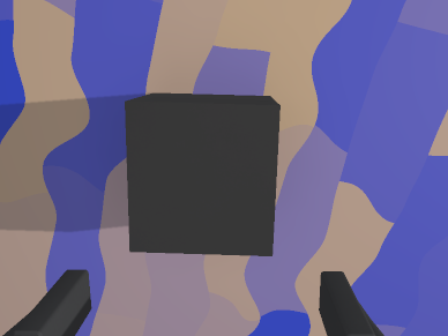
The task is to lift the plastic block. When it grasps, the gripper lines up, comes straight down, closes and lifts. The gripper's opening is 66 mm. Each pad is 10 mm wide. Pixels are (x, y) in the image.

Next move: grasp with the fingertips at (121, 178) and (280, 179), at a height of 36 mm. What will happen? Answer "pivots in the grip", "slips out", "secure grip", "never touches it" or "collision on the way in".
secure grip
